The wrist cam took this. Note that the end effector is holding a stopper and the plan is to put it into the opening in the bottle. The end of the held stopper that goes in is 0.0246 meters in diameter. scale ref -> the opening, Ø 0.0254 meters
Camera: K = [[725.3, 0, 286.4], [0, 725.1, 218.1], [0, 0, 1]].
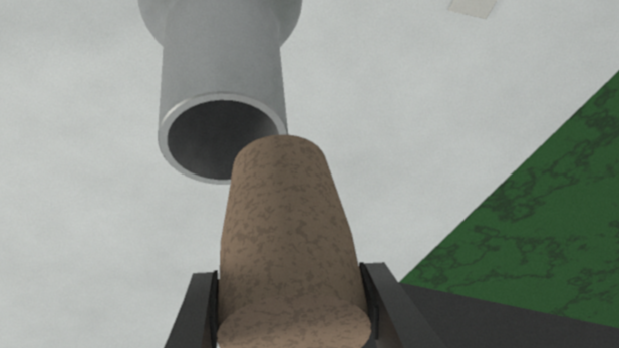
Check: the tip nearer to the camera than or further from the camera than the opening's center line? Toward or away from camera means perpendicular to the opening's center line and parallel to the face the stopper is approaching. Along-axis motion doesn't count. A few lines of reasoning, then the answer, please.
Tip at (280, 168), opening at (223, 142)
Gap along the axis ≈ 17.3 mm
Pushed straight in, it lands at (275, 109)
Its miss has a component of 30.1 px nearer to the camera
Scale that way ≈ 3.28 px/mm
Offset = 30.1 / 3.28 = 9.2 mm
So: Nearer
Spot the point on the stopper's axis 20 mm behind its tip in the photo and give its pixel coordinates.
(286, 247)
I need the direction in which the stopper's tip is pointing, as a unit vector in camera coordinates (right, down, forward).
[-0.07, -0.78, 0.63]
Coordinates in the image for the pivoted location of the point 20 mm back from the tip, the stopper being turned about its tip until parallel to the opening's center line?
(286, 247)
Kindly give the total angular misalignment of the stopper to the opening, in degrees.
0°
